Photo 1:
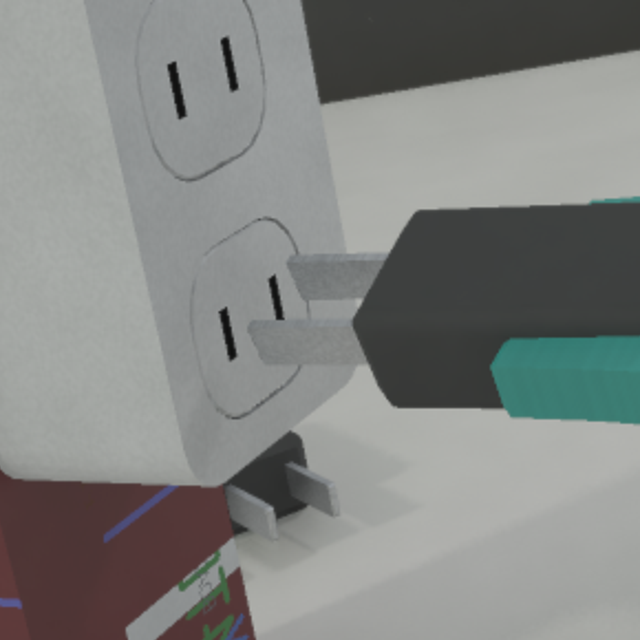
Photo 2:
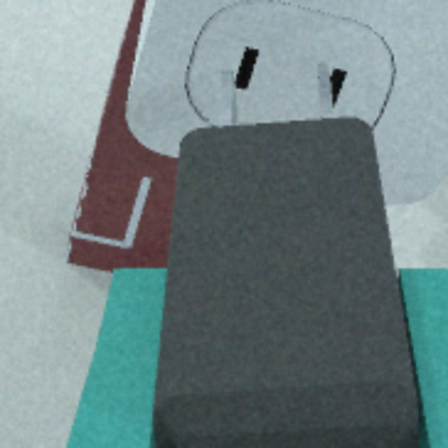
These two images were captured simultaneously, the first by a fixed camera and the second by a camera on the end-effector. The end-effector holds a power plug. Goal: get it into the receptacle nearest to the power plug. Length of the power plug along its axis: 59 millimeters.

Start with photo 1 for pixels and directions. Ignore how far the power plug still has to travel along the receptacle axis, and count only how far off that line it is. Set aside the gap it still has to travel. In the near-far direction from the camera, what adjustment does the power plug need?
Move it farther from the camera.
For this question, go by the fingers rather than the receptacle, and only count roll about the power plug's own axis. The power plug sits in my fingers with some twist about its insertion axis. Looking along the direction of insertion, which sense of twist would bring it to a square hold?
Clockwise
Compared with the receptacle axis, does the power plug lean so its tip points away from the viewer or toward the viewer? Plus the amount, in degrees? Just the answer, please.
0.0 degrees
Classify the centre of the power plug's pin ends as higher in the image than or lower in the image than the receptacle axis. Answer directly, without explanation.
higher
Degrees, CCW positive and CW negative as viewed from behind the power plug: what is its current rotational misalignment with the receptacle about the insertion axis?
20.7°
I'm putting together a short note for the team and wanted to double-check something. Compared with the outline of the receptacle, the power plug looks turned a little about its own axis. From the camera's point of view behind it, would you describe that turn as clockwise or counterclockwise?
Counterclockwise
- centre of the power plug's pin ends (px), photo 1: [275, 309]
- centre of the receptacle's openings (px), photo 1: [252, 317]
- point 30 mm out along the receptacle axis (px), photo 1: [459, 316]
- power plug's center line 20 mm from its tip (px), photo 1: [414, 308]
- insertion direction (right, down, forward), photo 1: [-0.88, -0.04, 0.47]
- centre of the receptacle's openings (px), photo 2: [290, 79]
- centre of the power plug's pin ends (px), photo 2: [276, 85]
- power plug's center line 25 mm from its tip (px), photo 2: [280, 209]
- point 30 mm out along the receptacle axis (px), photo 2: [297, 226]
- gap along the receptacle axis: 5.3 mm
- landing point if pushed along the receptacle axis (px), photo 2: [276, 63]
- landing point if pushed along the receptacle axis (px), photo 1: [239, 310]
